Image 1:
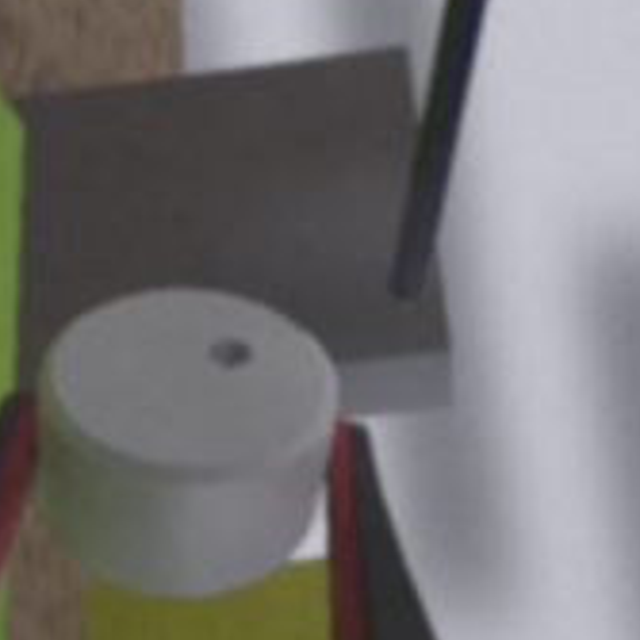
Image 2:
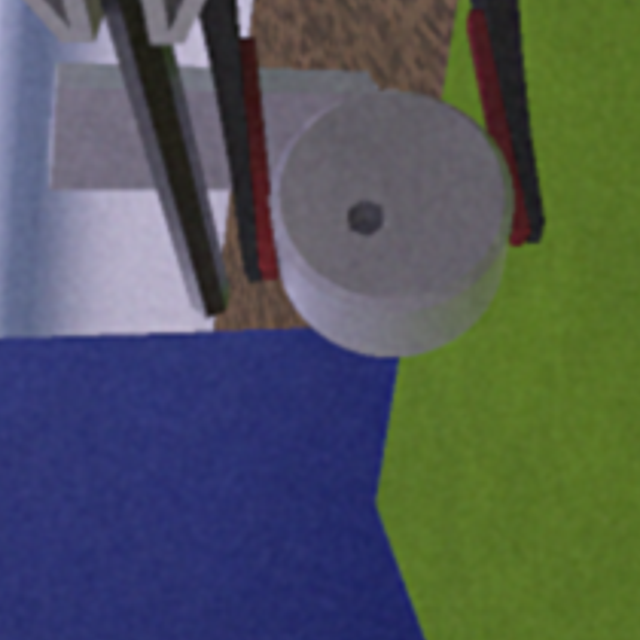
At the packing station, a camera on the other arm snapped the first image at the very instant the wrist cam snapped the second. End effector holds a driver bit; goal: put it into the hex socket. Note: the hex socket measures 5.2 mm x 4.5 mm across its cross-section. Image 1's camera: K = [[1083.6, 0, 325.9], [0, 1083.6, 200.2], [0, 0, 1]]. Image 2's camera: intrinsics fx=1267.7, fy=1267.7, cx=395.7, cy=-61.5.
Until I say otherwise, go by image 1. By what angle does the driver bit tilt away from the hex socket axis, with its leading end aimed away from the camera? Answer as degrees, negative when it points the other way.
0
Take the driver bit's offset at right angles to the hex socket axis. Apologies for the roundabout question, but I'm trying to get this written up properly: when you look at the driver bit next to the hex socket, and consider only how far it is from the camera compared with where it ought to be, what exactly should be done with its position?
Move it closer to the camera
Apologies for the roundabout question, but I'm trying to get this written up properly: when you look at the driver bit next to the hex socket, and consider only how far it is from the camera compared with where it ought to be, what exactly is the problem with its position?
It's too far from the camera
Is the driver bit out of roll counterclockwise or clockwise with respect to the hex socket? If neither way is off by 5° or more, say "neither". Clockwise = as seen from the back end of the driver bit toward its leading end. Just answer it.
Clockwise
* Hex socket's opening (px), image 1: (230, 352)
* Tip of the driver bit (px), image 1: (406, 294)
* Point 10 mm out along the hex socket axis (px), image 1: (239, 274)
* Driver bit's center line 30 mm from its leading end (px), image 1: (457, 48)
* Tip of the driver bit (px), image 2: (211, 300)
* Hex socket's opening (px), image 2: (365, 217)
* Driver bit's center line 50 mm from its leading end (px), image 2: (148, 64)
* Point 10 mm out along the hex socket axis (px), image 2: (364, 179)
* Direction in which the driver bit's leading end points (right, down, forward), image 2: [-0.01, 0.62, 0.78]
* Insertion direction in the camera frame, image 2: [-0.01, 0.62, 0.79]
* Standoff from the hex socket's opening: 3 mm
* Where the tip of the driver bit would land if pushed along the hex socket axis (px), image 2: (214, 311)
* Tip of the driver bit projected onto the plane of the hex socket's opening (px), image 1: (401, 318)
